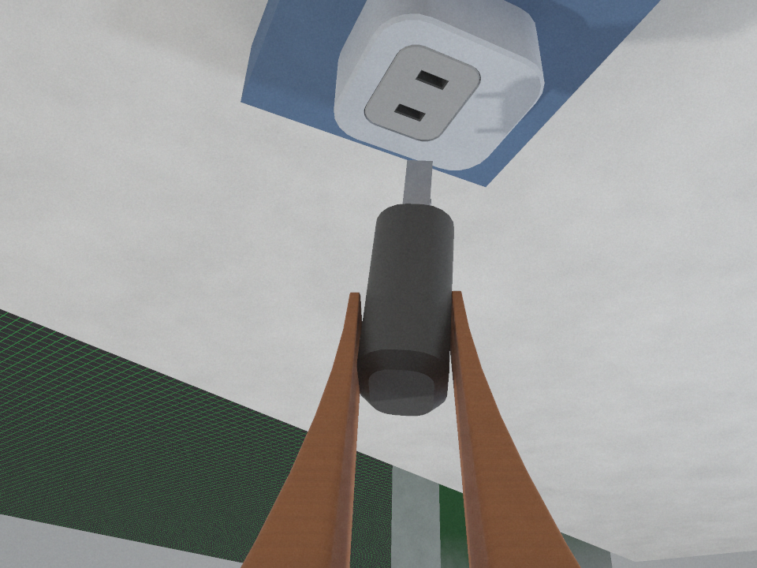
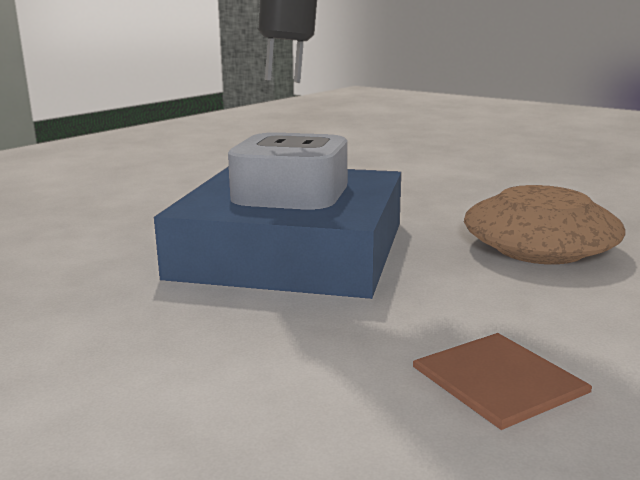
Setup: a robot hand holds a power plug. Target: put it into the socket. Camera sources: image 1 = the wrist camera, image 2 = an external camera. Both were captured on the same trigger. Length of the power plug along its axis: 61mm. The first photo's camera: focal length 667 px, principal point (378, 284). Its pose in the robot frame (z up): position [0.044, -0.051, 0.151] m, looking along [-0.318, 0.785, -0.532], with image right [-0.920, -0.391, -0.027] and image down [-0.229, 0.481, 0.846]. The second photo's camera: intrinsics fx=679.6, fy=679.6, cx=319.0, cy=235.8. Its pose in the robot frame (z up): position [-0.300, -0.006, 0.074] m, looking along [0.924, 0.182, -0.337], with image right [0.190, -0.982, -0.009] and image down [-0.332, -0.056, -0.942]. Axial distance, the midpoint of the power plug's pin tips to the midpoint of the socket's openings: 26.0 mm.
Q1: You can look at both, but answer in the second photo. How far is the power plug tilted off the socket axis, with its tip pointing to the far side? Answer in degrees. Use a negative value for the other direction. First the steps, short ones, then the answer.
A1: If it were straight, the power plug would be seen about 83° from end-on
It's seen about 88° from end-on
Its back end leans 88 - 83 = 5° to the far side, so its tip points to the near side
Answer: -5
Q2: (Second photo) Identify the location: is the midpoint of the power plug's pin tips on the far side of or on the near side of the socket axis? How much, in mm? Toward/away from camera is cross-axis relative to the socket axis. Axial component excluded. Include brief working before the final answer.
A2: The second photo: tip at (282, 81), socket at (293, 141)
The first photo: tip at (419, 181), socket at (420, 96)
Let g be the gap along the axis, d the offset away from the second photo's camera, and s the offset to the right in the second photo
s ≈ -4.3 mm
In the second photo it looks 25.3 mm out along the axis: 0.98 g + 0.2 d = 25.3
In the first photo it looks -0.5 mm across the axis (right is positive): -0.97 d + 0.22 s = -0.5
Solving: g = 25.9 mm, d = -0.5 mm
Answer: Near side, 0.5 mm
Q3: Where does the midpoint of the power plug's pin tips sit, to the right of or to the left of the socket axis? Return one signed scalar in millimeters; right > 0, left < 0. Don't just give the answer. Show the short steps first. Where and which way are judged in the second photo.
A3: Tip at (282, 81), socket at (293, 141)
Gap along the axis ≈ 26.0 mm
Pushed straight in, it lands at (284, 141)
Its miss has a component of 9.7 px left
Scale that way ≈ 2.27 px/mm
Offset = 9.7 / 2.27 = 4.3 mm
Answer: -4.3
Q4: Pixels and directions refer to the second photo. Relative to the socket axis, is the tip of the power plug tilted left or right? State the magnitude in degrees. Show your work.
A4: Tip at (282, 81)
30 mm back along its center line: (288, 8)
If it were straight, that would be at (280, 7)
The difference has a component of 7.4 px right
At about 2.42 px/mm, that's 7.4 / 2.42 = 3.1 mm
Its back end leans asin(3.1 / 30) = 6° that way, so its tip points left
Answer: Left, 6°
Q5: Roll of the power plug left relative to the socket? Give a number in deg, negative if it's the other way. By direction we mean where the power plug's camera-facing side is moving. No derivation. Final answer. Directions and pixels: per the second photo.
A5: -27
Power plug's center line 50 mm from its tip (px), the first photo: (405, 345)
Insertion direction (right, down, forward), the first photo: [0.03, -0.85, 0.53]
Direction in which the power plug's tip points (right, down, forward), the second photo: [-0.09, 0.96, 0.25]
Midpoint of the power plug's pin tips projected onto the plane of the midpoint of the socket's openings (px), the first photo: (419, 108)
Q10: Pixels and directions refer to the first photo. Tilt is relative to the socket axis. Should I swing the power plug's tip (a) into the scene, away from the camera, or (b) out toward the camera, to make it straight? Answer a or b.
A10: b
